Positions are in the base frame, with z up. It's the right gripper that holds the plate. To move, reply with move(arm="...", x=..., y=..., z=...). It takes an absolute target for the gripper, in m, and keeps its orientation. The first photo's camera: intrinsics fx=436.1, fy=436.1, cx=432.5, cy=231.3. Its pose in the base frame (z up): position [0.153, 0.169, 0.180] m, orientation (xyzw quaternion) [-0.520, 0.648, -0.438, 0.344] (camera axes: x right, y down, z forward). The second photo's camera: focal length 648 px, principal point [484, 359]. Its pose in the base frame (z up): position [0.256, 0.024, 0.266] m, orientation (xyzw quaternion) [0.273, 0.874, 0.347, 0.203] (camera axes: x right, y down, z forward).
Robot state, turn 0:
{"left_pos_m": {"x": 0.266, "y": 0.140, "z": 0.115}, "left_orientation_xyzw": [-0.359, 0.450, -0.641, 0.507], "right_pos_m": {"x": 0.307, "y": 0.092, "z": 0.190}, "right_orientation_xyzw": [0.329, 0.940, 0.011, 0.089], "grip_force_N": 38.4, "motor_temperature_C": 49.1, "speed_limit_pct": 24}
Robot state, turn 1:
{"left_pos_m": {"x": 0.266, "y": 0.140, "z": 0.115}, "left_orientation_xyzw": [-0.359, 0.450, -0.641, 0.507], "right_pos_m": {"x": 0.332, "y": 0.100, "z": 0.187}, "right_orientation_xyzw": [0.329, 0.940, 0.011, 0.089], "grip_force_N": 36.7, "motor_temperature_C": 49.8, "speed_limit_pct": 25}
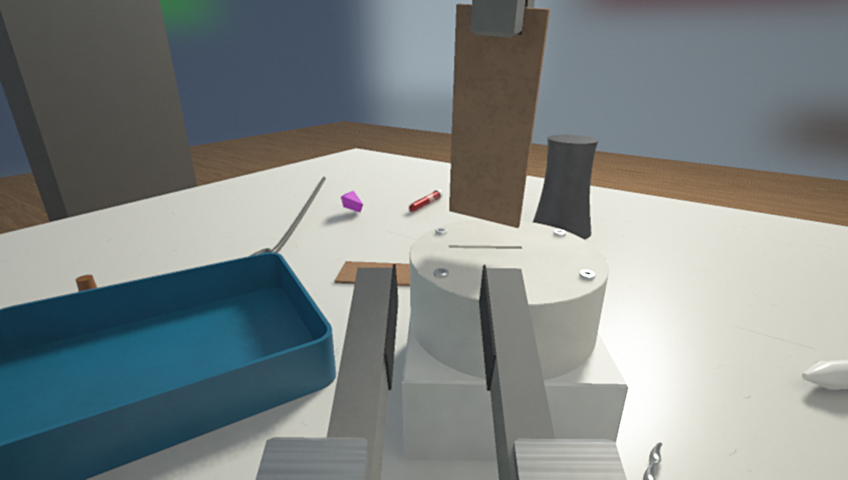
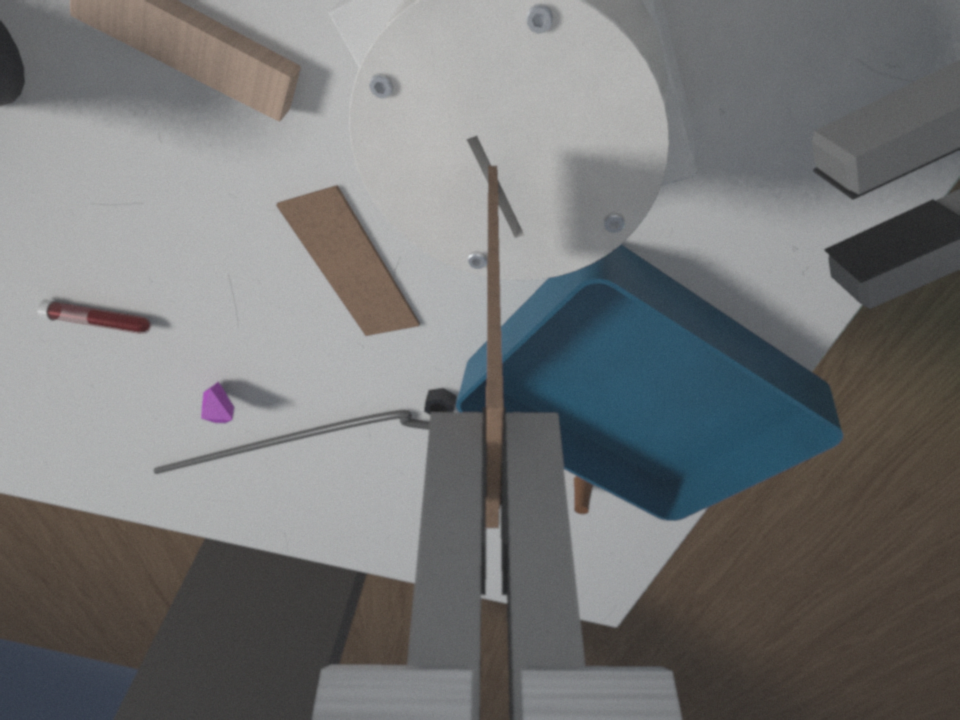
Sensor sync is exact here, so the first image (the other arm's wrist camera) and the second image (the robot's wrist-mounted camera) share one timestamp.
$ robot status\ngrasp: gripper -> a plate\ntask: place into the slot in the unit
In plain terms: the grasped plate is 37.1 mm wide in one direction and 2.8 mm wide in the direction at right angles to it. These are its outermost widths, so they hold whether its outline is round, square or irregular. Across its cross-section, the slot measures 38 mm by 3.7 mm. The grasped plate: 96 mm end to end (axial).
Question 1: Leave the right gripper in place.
move(arm="right", x=0.332, y=0.100, z=0.187)
